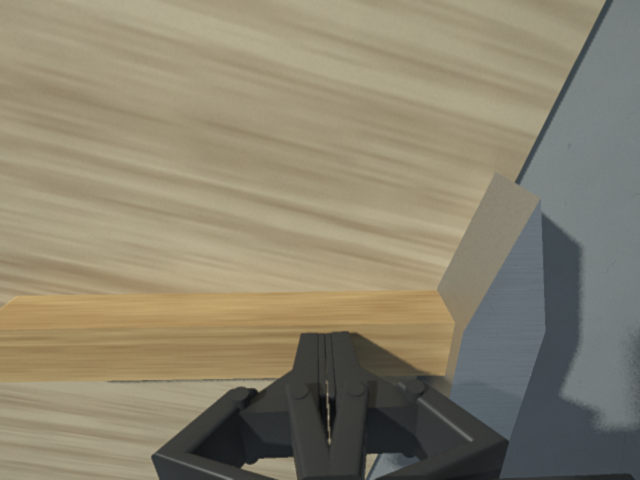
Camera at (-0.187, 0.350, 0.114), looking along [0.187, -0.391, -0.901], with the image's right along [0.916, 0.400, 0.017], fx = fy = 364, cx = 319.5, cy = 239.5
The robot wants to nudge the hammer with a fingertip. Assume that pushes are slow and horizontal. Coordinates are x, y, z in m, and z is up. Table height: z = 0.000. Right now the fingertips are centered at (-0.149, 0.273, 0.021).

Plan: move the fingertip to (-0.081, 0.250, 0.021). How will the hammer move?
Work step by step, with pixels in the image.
The push goes from (325, 353) to (462, 446).
In the image, it goes mostly right.
The center of mass is at (453, 343). Projected to the push's height, it's at (462, 361).
The push's line passes below the center of mass.
Pushing right, below the center of mass, turns it counterclockwise.
Answer: It slides, and turns counterclockwise by about 20° (seen from above).
